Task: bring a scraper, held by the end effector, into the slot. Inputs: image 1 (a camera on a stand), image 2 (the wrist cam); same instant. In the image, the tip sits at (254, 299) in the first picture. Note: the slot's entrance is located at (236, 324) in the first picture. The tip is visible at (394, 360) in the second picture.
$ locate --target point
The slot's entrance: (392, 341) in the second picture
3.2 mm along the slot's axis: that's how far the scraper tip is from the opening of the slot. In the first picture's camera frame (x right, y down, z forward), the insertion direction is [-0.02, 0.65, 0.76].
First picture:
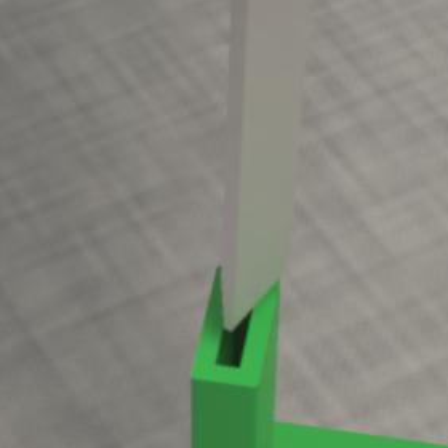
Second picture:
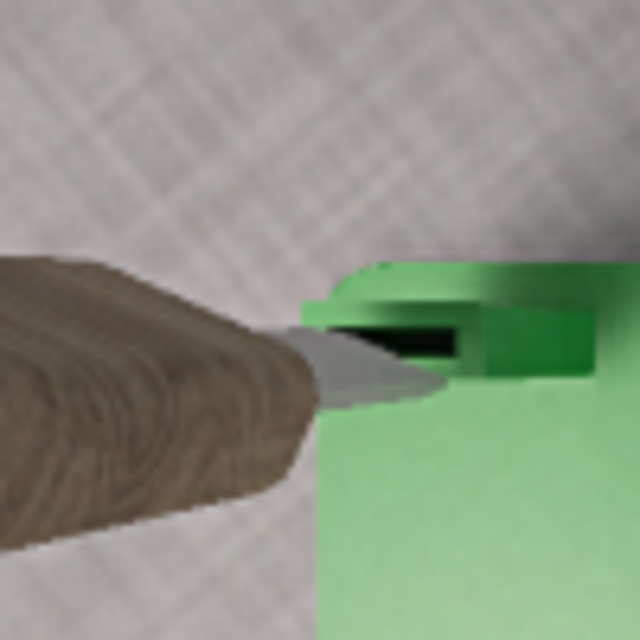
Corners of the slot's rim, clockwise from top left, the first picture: (233, 282), (258, 285), (240, 368), (214, 364)
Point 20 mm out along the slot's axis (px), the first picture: (239, 192)
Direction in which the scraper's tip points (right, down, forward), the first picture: [-0.03, 0.65, 0.76]
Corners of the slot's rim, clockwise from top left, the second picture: (326, 326), (458, 326), (458, 356), (326, 356)
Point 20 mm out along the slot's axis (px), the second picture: (326, 340)
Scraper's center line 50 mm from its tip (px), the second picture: (206, 374)
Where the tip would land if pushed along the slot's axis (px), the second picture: (403, 360)
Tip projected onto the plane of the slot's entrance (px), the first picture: (254, 319)
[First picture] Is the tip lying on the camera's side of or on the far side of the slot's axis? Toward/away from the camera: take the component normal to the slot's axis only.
Far side
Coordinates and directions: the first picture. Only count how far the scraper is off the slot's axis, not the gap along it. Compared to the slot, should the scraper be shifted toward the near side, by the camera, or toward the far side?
Toward the near side, 0.8 mm.
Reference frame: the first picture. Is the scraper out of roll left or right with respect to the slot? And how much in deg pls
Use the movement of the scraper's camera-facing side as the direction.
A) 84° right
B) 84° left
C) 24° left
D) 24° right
C
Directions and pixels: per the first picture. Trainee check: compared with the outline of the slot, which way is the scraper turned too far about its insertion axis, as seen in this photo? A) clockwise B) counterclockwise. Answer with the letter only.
A
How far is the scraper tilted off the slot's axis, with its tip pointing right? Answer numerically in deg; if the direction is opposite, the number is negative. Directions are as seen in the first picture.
-1
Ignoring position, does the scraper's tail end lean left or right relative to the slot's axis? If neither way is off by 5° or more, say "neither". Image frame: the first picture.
neither
